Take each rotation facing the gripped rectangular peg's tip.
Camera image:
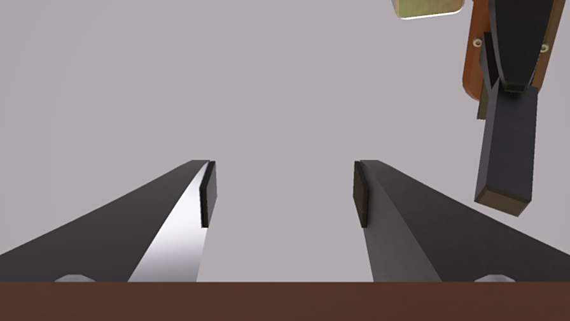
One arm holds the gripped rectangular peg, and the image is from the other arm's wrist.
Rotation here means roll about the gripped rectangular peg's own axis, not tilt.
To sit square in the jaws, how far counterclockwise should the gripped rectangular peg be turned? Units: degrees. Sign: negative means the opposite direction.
15
